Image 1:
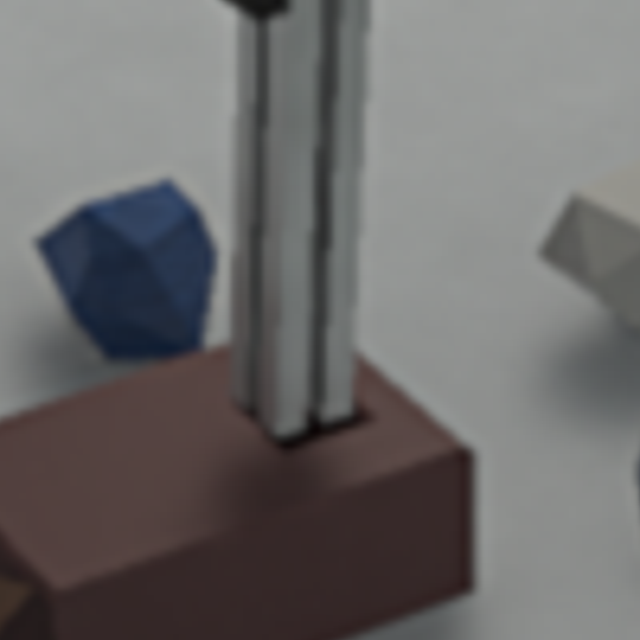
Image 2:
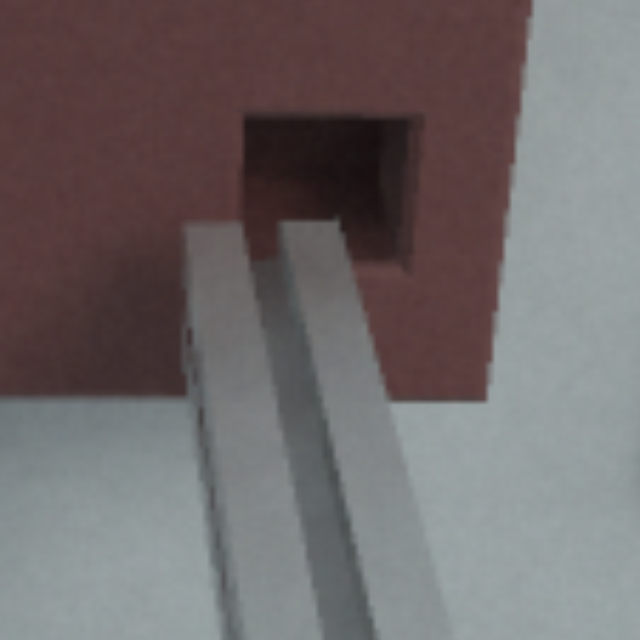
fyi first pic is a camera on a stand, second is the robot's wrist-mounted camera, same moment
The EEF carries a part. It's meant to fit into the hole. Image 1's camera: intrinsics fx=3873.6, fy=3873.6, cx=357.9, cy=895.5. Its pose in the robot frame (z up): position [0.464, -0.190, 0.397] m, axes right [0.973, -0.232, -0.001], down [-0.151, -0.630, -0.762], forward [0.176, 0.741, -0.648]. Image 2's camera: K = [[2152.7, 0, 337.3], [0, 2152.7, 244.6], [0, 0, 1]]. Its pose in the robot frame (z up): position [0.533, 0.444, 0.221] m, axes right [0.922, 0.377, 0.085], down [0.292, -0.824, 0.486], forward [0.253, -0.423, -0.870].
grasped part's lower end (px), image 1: x=290, y=404
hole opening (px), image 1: x=303, y=409
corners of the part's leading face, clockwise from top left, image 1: x=228, y=395, x=303, y=372, x=351, y=412, x=276, y=436
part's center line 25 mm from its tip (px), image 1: x=294, y=273
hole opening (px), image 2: x=323, y=196
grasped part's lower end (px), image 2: x=259, y=288
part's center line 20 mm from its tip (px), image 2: x=281, y=400
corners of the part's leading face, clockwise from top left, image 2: x=183, y=223, x=337, y=219, x=332, y=350, x=182, y=355
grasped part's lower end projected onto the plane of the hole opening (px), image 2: x=255, y=252
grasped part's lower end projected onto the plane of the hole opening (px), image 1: x=290, y=439

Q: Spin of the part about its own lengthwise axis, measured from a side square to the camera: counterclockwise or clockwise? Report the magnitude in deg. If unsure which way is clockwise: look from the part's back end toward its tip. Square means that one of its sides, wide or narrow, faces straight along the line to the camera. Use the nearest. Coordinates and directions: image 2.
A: 11 degrees clockwise

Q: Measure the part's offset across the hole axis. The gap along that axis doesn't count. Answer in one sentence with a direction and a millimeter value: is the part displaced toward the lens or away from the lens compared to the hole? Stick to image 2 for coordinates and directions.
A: It is displaced 5.4 mm away from the lens.

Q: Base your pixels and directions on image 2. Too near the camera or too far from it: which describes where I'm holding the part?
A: Too far from it.

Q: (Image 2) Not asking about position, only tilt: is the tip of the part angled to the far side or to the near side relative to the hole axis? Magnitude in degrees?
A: 1 degree to the near side

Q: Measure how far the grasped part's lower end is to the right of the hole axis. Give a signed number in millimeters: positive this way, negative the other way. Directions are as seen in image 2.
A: -7.6

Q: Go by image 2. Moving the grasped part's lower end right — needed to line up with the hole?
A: yes

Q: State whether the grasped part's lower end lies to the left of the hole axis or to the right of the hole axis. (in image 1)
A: left

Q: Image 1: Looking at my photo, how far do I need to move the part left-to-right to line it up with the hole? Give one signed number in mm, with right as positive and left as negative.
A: +2.2 mm
